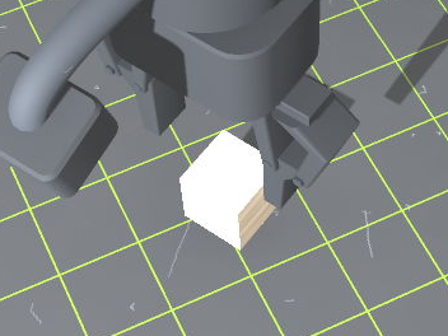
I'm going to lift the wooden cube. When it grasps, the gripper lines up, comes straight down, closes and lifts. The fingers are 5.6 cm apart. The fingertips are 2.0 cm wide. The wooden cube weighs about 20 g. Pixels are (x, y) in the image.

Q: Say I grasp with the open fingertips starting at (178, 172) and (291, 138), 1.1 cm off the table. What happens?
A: It slips out as the fingers close.
